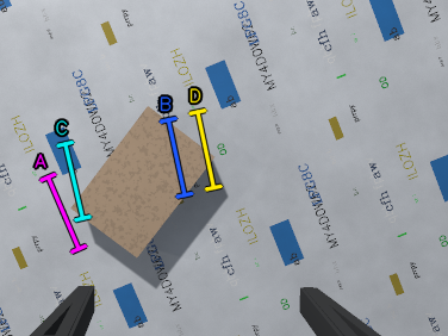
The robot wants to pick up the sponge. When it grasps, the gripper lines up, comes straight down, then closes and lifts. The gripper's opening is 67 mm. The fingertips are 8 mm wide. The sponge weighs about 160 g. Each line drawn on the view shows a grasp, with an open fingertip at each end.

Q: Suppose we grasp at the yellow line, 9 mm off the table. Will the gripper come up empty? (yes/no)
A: yes
